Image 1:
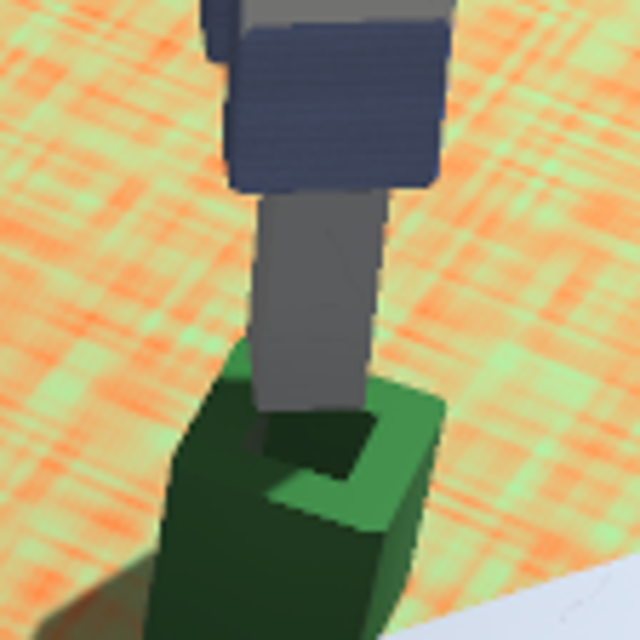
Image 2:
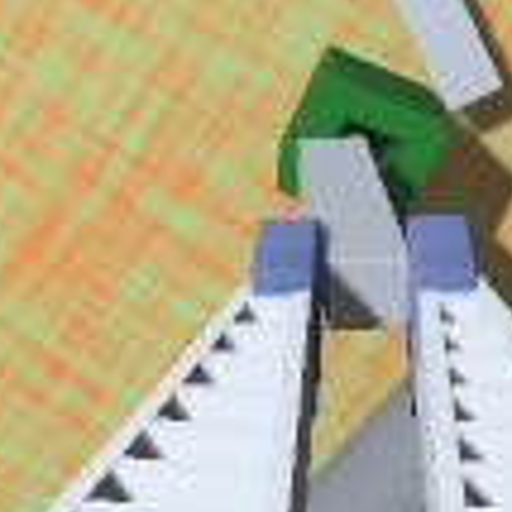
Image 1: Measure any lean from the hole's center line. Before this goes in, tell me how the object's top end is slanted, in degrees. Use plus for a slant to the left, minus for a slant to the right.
+3.3°
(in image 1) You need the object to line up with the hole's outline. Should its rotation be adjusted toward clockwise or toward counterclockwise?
It should be adjusted toward clockwise.
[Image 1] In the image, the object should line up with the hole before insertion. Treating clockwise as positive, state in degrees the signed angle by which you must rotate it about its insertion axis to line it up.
+25.4°
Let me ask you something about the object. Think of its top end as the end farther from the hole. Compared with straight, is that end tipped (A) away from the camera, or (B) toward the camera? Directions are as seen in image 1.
B
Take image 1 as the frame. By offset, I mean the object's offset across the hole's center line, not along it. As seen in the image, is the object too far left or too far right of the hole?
Too far left
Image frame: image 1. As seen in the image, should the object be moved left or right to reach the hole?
Right
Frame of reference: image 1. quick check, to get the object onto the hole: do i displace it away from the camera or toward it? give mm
toward the camera, 5.1 mm
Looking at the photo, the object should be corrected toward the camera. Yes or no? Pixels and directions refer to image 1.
Yes
